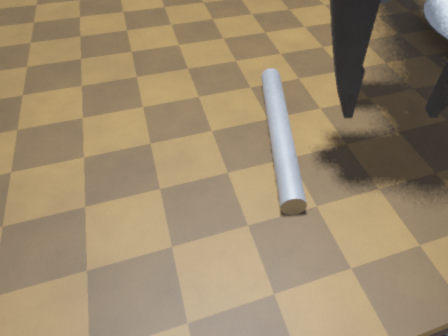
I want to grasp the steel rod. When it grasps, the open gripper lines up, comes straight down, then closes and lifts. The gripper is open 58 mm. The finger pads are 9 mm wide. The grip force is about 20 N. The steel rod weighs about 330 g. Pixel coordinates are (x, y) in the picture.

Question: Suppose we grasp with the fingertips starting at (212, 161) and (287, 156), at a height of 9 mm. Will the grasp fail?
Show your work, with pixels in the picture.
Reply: Way in: a finger hits the steel rod at (287, 143).
Answer: Yes
